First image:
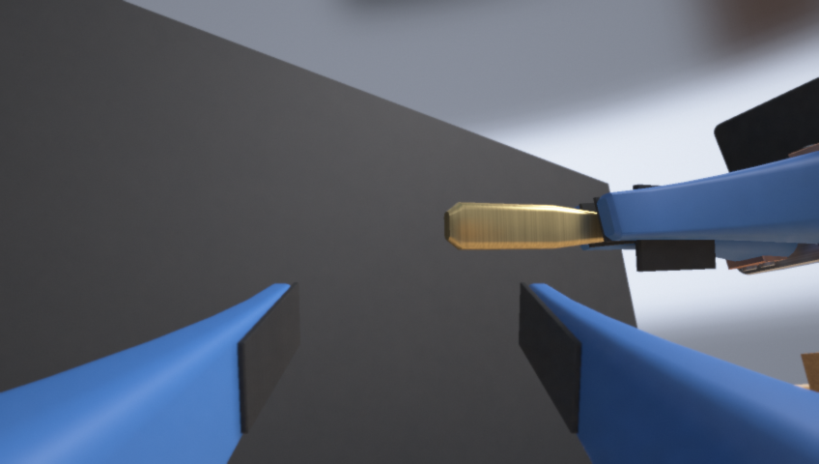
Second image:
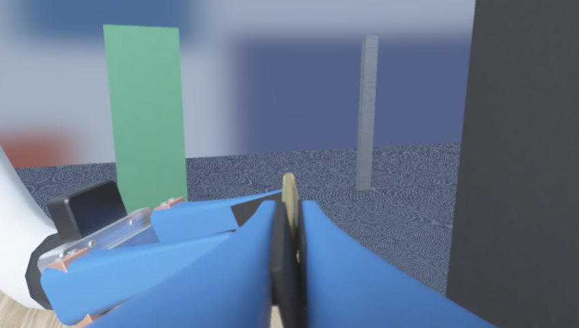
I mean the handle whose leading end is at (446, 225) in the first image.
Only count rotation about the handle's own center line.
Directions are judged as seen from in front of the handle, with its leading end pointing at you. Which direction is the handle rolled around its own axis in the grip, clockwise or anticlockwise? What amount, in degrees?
12 degrees clockwise
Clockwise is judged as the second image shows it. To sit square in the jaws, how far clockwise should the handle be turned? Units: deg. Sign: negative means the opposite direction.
12
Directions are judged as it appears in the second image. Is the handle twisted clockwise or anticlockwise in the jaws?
anticlockwise
